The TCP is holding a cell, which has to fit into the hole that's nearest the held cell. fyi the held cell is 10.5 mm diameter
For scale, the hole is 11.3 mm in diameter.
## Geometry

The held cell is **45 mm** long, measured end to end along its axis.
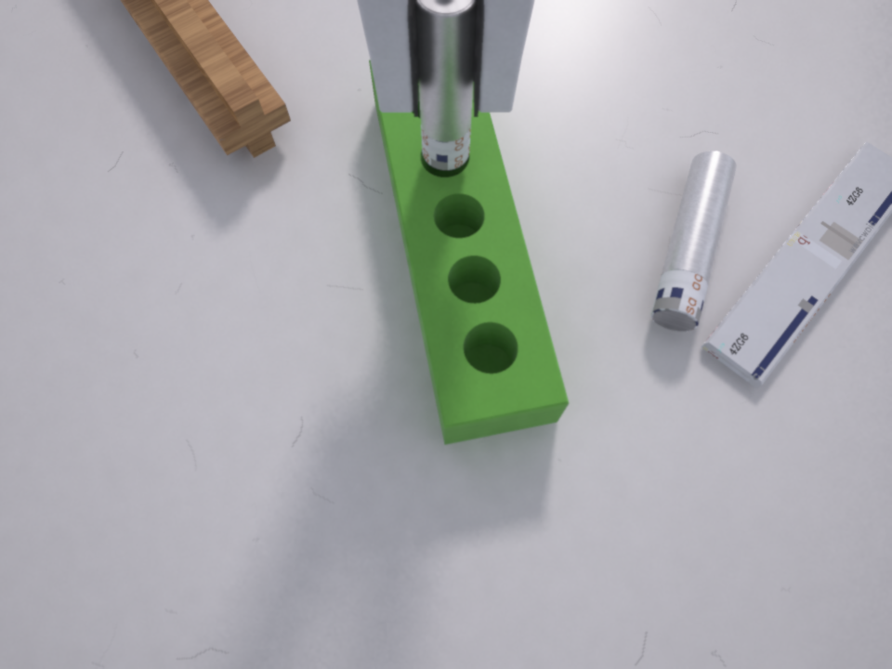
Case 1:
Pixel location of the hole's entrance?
(444, 156)
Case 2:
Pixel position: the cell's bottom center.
(445, 150)
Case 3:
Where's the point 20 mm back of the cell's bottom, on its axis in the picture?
(445, 89)
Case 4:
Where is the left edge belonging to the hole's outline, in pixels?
(420, 156)
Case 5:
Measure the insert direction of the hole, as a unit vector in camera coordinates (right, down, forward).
[0.00, 0.35, 0.94]
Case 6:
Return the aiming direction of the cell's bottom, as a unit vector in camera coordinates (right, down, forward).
[0.00, 0.35, 0.94]
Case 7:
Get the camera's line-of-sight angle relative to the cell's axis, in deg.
35
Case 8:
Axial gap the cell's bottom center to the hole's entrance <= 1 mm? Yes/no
No
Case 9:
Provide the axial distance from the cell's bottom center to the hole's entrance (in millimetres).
3.4
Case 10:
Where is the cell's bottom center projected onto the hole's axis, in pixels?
(444, 147)
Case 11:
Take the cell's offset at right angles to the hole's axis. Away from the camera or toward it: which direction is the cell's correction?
Away from the camera.
